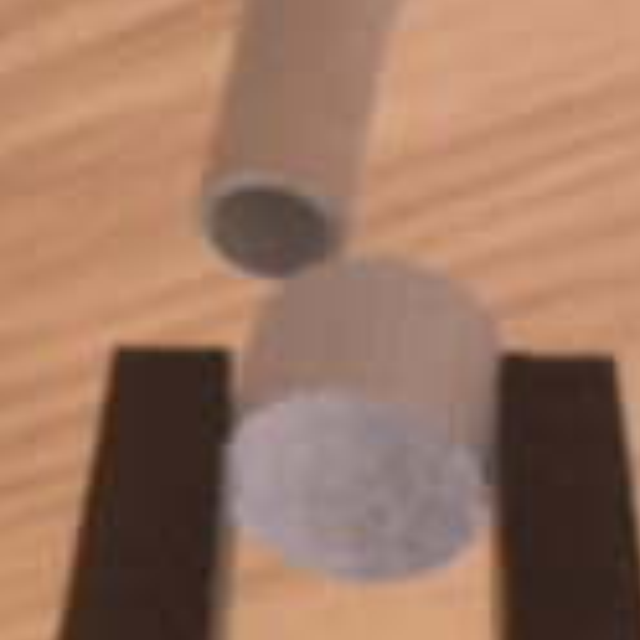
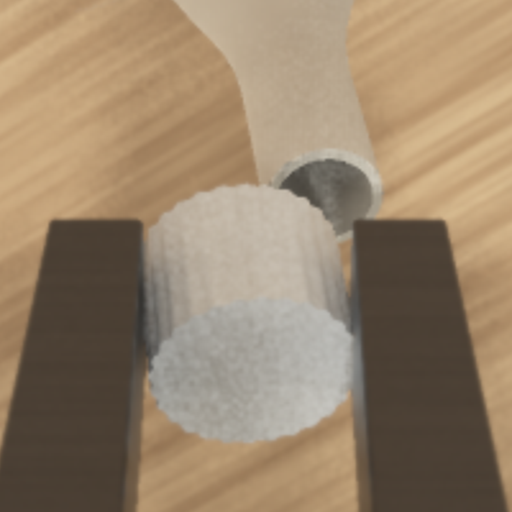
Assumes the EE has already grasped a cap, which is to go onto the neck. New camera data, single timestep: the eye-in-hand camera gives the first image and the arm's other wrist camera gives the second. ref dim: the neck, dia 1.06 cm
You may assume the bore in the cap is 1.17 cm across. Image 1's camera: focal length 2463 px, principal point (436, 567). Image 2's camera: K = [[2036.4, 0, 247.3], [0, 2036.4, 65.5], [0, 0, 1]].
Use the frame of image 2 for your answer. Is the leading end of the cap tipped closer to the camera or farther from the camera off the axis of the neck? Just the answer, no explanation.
Closer
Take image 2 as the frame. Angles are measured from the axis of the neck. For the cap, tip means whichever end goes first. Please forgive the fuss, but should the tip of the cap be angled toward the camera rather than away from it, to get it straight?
No
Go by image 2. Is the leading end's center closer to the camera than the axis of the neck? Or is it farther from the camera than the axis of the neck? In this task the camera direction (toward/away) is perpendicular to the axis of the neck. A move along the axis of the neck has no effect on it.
Closer
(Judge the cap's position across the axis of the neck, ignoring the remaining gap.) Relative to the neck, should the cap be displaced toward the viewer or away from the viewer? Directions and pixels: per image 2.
Away from the viewer
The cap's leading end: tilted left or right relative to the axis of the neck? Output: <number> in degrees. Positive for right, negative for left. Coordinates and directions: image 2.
1.3
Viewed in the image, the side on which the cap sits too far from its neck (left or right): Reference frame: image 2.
Left
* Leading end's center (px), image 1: (378, 355)
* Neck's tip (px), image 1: (269, 233)
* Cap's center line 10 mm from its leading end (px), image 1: (358, 459)
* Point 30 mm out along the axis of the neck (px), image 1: (192, 585)
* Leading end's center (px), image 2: (238, 258)
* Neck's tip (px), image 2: (324, 199)
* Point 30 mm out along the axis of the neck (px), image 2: (381, 434)
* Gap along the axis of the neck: 8.9 mm
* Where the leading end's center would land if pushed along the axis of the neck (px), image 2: (227, 195)
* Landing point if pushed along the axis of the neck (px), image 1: (395, 258)
